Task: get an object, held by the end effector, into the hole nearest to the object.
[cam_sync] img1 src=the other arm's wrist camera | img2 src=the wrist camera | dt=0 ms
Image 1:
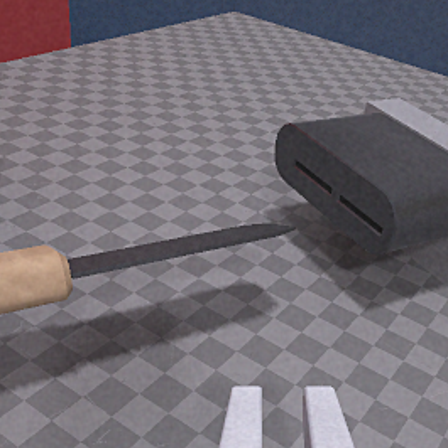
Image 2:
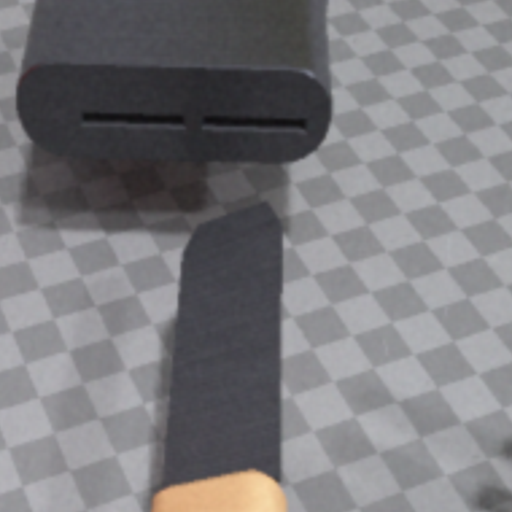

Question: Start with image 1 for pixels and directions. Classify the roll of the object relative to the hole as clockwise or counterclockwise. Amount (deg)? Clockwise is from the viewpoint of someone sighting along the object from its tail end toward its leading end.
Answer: Counterclockwise, 26°
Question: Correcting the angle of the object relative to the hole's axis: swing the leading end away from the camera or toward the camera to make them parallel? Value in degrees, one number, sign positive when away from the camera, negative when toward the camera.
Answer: 1
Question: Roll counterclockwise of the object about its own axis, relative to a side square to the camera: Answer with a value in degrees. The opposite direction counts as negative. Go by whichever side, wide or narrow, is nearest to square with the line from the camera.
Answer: -11
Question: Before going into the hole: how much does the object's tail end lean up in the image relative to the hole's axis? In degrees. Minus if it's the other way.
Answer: 1
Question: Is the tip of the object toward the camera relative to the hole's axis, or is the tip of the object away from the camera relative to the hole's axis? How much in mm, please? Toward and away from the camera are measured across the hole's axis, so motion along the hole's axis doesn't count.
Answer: Away, 4.7 mm
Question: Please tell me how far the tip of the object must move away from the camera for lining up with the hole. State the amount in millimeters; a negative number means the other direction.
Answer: -4.7
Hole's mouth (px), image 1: (358, 214)
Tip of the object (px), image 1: (282, 226)
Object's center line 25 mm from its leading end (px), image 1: (215, 239)
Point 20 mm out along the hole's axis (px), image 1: (312, 224)
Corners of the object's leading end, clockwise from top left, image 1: (269, 223), (295, 227), (296, 229), (269, 225)
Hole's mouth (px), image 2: (254, 124)
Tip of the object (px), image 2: (232, 214)
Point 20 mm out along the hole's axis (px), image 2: (254, 181)
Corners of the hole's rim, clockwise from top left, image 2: (204, 118), (305, 121), (304, 130), (203, 127)
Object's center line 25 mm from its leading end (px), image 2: (228, 297)
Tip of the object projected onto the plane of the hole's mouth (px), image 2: (233, 129)
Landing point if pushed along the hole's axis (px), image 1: (349, 211)
